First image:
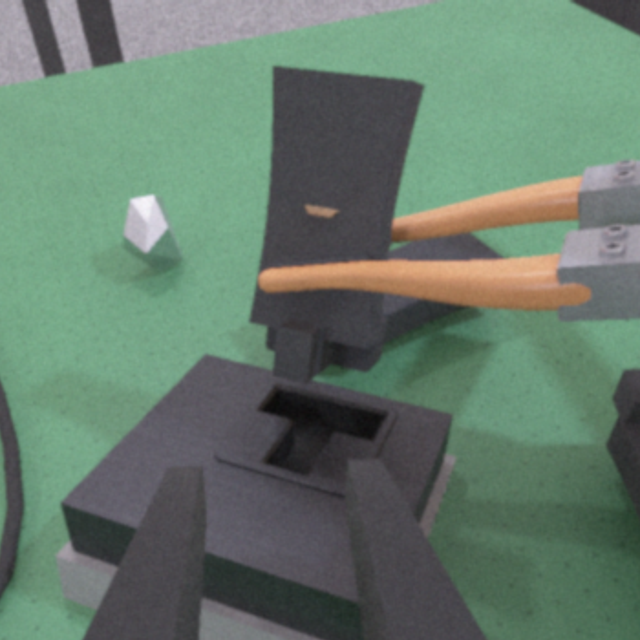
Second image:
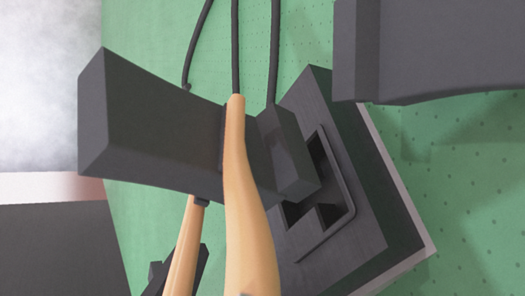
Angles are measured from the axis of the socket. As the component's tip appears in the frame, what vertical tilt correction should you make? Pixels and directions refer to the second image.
Tip tilted up

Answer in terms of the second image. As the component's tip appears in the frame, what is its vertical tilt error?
Tip tilted down

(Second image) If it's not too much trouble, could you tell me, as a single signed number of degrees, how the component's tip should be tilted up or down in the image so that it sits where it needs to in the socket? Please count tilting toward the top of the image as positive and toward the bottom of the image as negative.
+9°

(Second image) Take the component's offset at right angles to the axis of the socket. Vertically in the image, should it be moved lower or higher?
Lower

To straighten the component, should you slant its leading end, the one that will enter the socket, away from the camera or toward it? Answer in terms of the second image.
toward

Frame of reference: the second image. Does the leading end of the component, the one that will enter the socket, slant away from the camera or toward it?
away

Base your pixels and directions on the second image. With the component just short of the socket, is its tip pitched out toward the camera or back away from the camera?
Back away from the camera

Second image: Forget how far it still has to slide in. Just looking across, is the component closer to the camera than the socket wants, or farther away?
closer

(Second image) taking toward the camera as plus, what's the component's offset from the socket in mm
+3.8 mm

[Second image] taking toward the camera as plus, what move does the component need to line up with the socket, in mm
-3.8 mm
